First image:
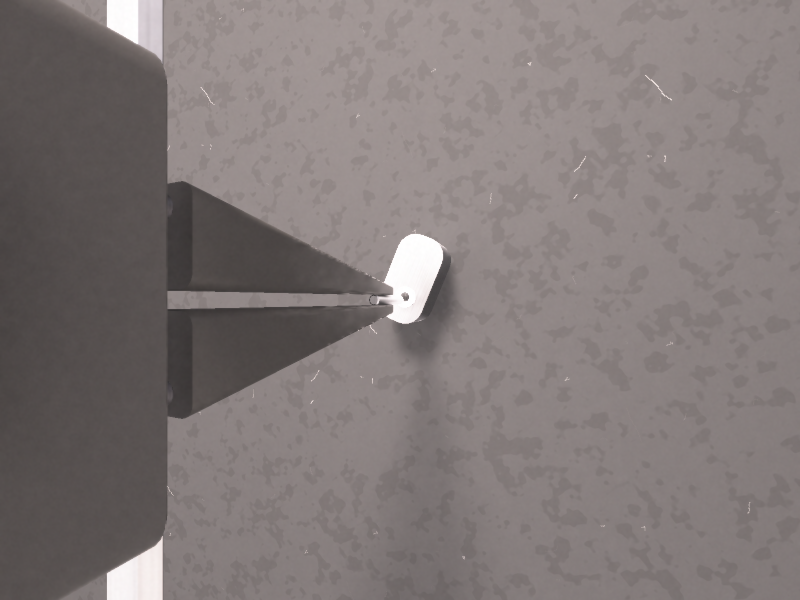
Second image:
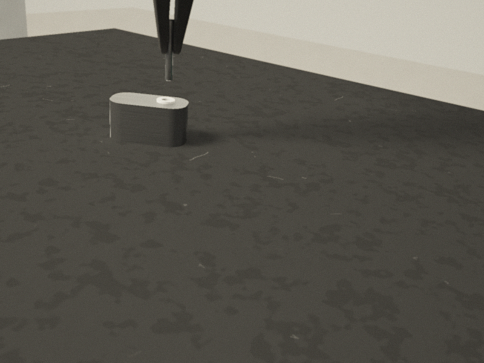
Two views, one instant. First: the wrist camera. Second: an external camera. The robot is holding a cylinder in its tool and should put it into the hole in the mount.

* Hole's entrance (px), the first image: (404, 297)
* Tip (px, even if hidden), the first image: (399, 299)
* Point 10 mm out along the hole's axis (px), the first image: (399, 296)
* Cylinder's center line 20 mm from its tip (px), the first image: (386, 299)
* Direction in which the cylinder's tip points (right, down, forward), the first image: [0.29, 0.00, 0.96]
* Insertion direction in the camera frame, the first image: [0.29, 0.00, 0.96]
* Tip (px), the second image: (168, 80)
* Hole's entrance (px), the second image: (165, 99)
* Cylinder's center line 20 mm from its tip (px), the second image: (169, 46)
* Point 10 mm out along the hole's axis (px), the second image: (166, 83)
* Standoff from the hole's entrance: 12 mm
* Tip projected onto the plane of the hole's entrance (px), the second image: (168, 99)
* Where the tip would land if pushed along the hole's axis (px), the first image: (405, 299)
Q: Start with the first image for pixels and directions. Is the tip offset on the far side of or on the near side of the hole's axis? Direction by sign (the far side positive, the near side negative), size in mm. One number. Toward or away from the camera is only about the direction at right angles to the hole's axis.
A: -1
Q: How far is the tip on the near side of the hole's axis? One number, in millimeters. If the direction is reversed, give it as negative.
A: 1
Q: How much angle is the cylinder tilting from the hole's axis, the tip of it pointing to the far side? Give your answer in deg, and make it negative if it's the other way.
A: 0
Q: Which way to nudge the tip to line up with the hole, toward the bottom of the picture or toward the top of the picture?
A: Up
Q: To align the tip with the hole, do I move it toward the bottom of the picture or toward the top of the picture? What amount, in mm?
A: 2 mm up
